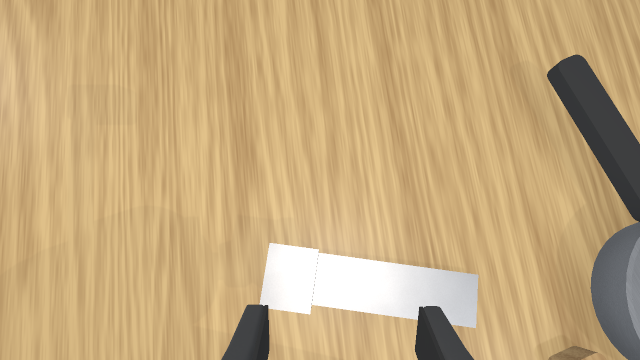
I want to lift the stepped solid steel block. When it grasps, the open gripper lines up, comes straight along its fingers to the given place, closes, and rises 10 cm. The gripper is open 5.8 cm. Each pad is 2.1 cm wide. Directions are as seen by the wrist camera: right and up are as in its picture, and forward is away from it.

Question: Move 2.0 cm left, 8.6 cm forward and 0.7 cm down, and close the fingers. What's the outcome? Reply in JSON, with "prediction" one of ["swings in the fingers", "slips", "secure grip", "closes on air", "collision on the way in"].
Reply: {"prediction": "secure grip"}

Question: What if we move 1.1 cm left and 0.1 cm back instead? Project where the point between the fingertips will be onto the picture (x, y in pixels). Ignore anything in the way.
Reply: (314, 328)

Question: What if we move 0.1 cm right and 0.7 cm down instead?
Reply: (345, 346)
